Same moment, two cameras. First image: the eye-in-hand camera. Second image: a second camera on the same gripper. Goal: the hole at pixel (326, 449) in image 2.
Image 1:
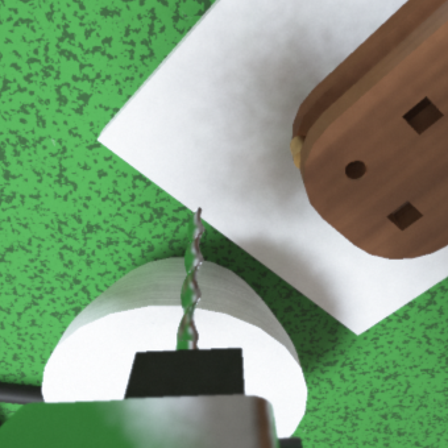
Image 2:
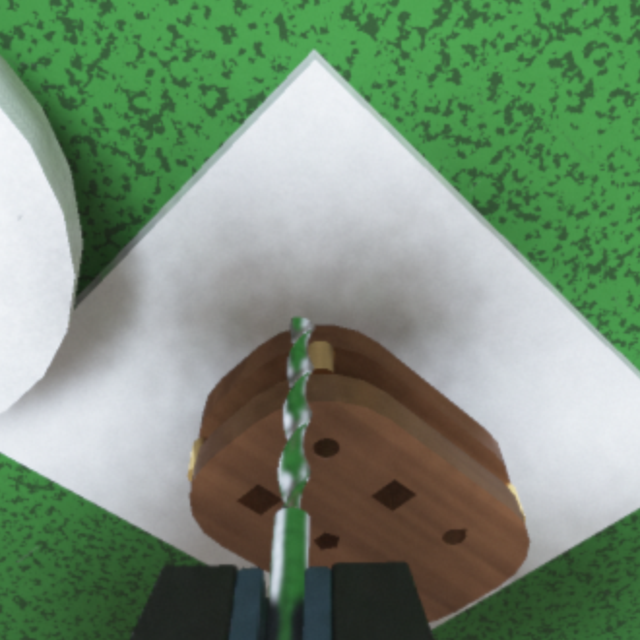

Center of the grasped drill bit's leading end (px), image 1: (197, 213)
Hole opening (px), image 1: (355, 170)
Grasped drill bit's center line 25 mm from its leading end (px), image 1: (189, 315)
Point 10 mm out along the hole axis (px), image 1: (368, 197)
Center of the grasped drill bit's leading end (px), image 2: (302, 322)
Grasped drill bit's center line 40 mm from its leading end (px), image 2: (286, 613)
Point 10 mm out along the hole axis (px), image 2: (328, 498)
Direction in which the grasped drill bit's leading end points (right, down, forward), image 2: [0.00, -0.52, 0.85]
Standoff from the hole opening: 8.9 mm
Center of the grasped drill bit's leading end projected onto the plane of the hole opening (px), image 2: (302, 285)
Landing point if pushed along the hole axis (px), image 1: (199, 189)
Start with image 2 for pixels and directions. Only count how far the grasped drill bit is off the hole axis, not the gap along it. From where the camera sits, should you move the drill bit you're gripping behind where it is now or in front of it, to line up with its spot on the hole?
Behind
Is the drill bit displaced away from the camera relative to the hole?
No
